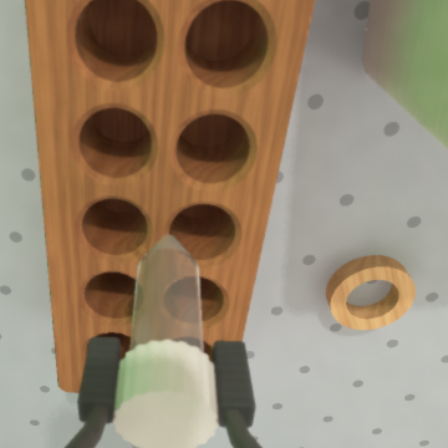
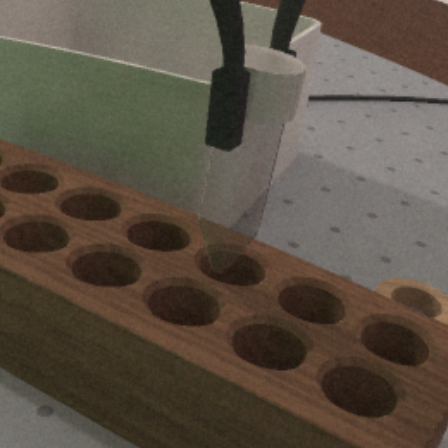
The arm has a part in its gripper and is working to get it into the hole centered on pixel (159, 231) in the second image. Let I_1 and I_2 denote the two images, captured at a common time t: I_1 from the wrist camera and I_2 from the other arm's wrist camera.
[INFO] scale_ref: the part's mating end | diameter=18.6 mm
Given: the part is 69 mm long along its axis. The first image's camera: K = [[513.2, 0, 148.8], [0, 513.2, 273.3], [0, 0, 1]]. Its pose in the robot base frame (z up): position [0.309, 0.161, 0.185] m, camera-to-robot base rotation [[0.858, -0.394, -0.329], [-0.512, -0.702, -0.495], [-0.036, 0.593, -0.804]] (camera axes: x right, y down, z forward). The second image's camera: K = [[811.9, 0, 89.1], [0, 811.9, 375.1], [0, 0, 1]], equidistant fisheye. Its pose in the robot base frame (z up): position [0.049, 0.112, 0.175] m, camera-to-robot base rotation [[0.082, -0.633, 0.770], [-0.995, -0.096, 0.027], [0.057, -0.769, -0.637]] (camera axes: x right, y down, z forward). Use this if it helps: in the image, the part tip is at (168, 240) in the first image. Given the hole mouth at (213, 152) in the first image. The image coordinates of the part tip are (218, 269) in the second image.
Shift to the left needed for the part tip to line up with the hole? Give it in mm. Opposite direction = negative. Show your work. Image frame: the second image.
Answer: Tip at (218, 269), hole at (159, 231)
Gap along the axis ≈ 3.1 mm
Pushed straight in, it lands at (217, 277)
Its miss has a component of 63.9 px to the right
Scale that way ≈ 3.07 px/mm
Offset = 63.9 / 3.07 = 20.8 mm
Answer: +20.8

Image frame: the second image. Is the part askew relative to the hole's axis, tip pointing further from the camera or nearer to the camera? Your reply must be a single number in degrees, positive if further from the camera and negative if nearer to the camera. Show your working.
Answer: Tip at (218, 269)
50 mm back along its center line: (250, 122)
If it were straight, that would be at (242, 119)
The difference has a component of 1.5 px nearer to the camera
At about 1.24 px/mm, that's 1.5 / 1.24 = 1.2 mm
Its tail end leans asin(1.2 / 50) = 1° that way, so its tip points further from the camera
Answer: +1

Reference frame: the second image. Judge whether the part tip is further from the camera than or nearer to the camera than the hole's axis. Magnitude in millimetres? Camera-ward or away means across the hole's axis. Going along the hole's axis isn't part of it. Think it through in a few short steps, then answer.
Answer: The second image: tip at (218, 269), hole at (159, 231)
The first image: tip at (168, 240), hole at (213, 152)
Let g be the gap along the axis, d the offset away from the second image's camera, and s the offset to the right in the second image
s ≈ 20.8 mm
In the second image it looks -9.3 mm out along the axis: 0.87 g + 0.48 d - 0.02 s = -9.3
In the first image it looks -18.7 mm across the axis (right is positive): 0.97 d + 0.22 s = -18.7
Solving: g = 3.0 mm, d = -24.0 mm
Answer: 24.0 mm nearer

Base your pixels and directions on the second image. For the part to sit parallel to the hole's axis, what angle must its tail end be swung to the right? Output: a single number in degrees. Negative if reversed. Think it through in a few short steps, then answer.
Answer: Tip at (218, 269)
50 mm back along its center line: (250, 122)
If it were straight, that would be at (242, 119)
The difference has a component of 8.1 px to the right
At about 3.57 px/mm, that's 8.1 / 3.57 = 2.3 mm
Its tail end leans asin(2.3 / 50) = 3° that way, so its tip points to the left
Answer: -3
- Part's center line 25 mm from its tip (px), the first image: (167, 291)
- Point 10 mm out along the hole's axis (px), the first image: (215, 167)
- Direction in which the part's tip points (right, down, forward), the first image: [0.04, -0.63, 0.77]
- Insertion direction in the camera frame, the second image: [-0.06, 0.77, 0.64]
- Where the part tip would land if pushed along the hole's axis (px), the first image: (168, 235)

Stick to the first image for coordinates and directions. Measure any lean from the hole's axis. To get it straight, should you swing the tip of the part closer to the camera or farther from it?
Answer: farther
